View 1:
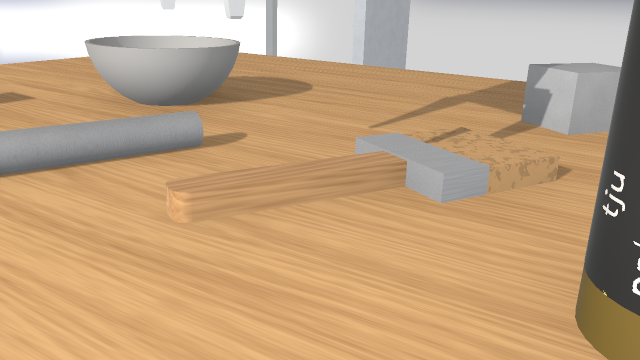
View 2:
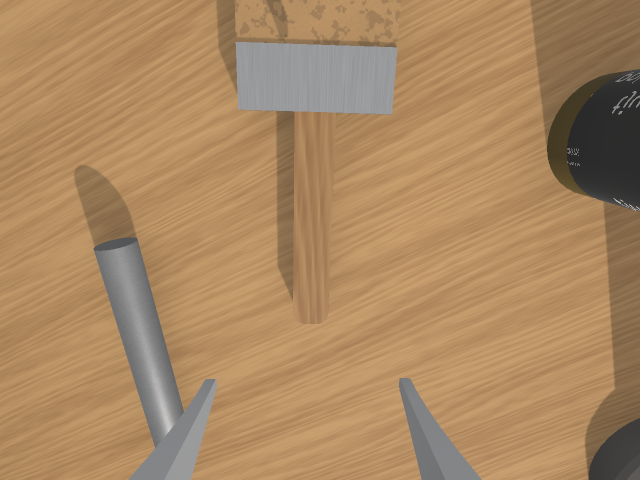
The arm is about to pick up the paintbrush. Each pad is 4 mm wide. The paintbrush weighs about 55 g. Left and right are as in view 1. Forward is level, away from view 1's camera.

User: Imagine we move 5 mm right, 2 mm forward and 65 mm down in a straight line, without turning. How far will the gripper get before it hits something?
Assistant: All the way
